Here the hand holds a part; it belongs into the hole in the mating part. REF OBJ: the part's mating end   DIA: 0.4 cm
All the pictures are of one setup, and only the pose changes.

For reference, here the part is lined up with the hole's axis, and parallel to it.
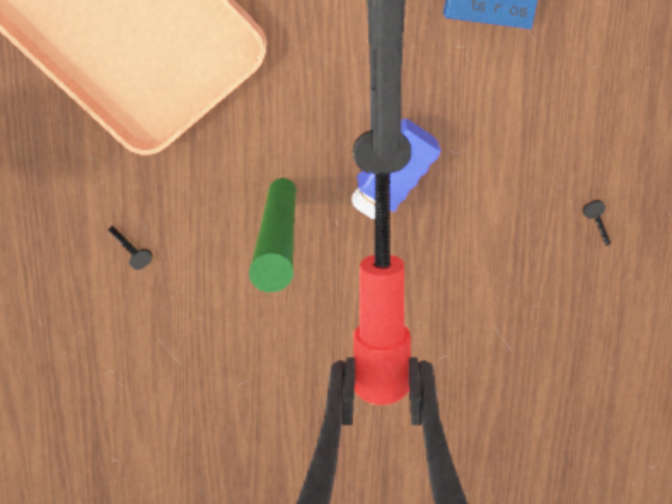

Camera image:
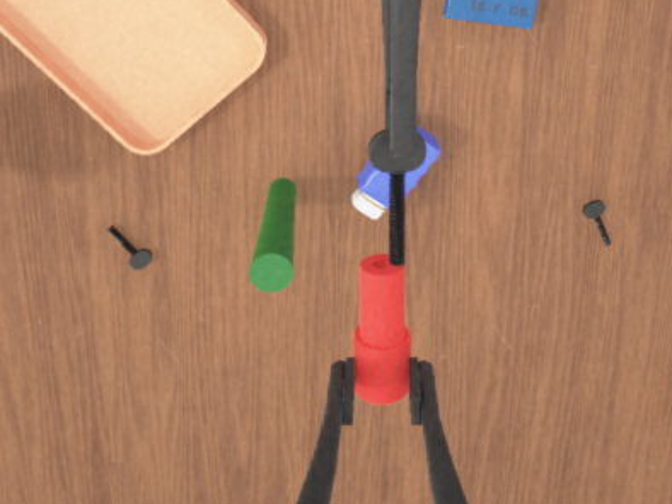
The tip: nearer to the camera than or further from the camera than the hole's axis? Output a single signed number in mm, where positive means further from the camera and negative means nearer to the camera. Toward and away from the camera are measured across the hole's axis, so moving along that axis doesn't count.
1
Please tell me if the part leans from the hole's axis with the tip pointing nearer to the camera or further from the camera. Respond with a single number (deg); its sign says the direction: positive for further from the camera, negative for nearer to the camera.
0
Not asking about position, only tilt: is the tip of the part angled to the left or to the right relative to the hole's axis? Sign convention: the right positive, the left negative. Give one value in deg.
0

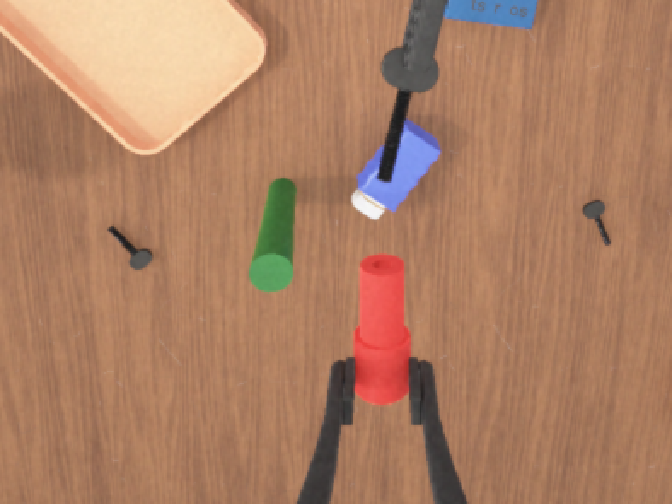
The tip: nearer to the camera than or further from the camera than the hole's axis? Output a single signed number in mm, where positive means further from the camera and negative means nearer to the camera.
0
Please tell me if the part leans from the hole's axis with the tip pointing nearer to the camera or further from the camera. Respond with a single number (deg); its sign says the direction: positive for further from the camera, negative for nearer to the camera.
-4
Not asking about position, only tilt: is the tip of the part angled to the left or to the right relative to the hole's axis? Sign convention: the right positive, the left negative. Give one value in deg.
-14

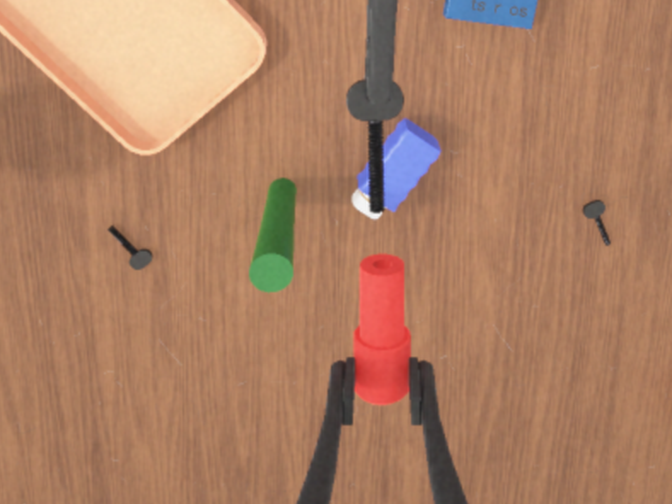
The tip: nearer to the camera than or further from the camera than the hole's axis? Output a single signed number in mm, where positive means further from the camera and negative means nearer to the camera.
3
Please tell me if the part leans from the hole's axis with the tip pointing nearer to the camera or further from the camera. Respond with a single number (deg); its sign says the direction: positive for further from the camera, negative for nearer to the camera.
-1
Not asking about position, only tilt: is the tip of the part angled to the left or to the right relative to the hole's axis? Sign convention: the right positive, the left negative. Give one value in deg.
1

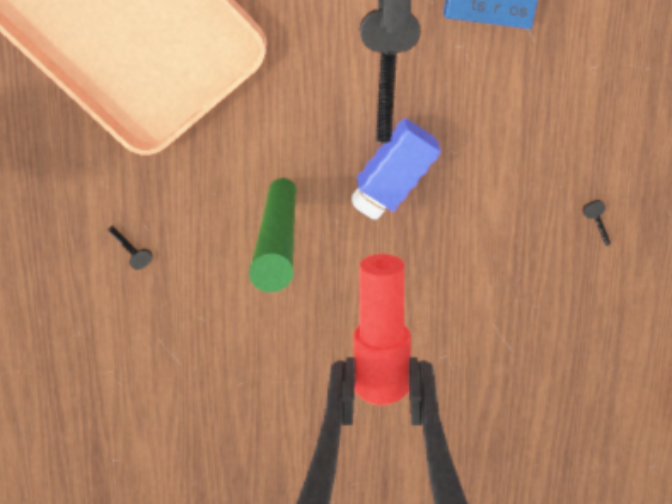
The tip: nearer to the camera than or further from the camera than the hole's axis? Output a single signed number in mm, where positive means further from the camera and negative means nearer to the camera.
0
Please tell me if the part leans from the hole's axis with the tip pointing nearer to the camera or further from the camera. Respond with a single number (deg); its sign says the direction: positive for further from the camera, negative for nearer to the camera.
9
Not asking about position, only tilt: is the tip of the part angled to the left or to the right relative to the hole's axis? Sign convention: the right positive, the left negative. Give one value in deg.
-3

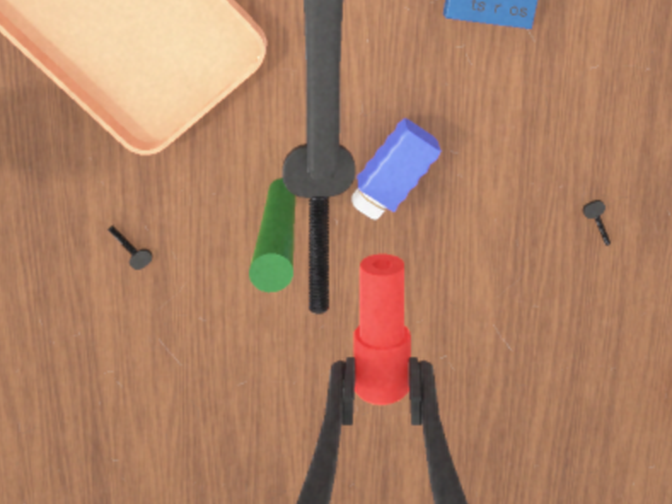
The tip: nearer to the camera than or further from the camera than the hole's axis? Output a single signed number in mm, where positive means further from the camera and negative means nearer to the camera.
-28
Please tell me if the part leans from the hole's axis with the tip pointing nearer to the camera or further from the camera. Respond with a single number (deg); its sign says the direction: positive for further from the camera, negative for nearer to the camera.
0
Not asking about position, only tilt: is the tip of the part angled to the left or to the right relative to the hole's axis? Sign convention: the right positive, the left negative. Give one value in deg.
0

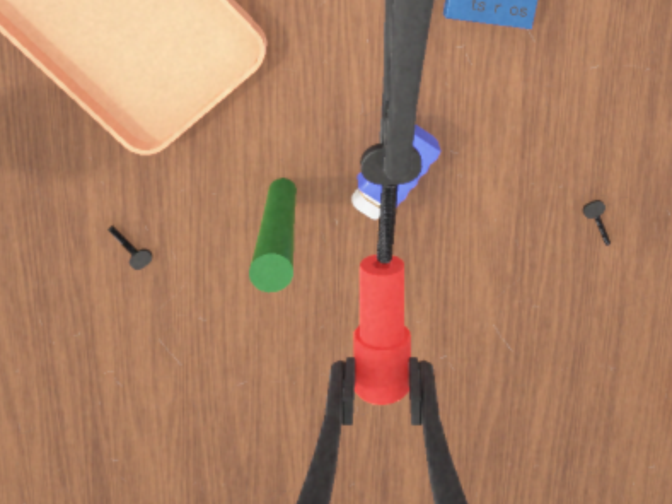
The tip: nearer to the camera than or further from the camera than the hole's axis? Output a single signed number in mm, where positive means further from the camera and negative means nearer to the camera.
2
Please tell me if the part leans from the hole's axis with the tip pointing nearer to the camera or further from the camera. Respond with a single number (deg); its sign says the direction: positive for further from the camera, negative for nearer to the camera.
18
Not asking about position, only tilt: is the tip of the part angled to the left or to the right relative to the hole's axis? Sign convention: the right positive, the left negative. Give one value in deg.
-3

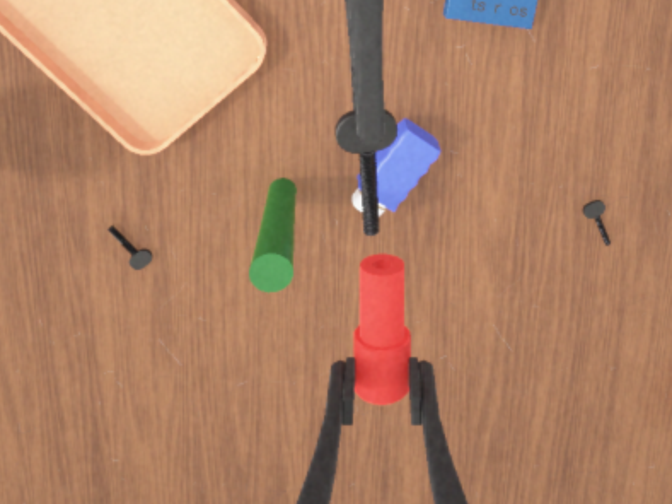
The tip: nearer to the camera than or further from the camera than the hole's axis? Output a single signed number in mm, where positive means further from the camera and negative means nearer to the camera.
0
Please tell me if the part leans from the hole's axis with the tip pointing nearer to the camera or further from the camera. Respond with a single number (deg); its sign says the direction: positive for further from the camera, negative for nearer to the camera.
16
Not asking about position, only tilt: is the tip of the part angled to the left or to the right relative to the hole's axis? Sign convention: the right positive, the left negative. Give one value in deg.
2
